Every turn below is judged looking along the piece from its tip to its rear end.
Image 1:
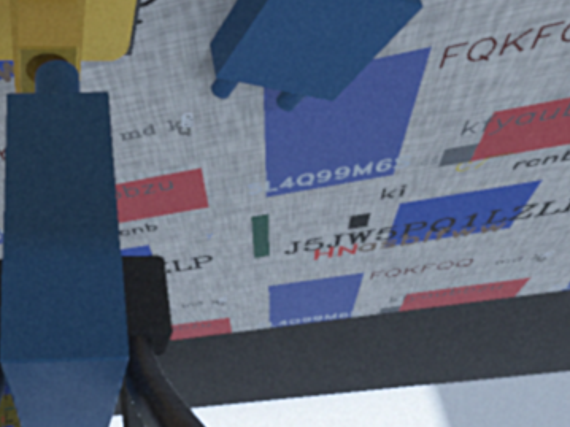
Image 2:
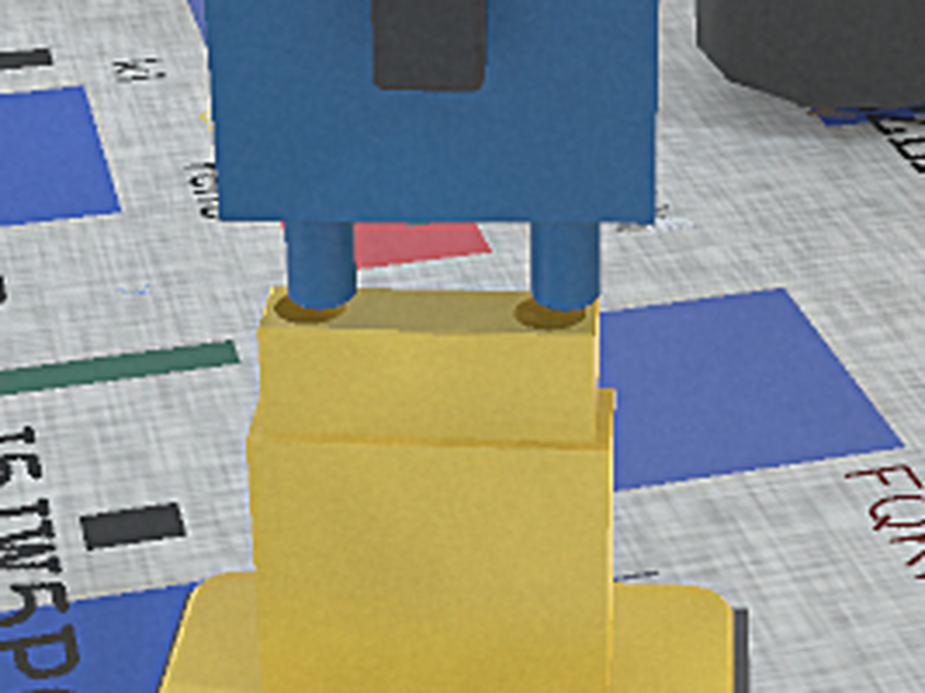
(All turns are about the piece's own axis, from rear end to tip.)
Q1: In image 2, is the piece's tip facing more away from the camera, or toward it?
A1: away
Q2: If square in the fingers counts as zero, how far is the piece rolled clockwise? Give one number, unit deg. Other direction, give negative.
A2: 0.0
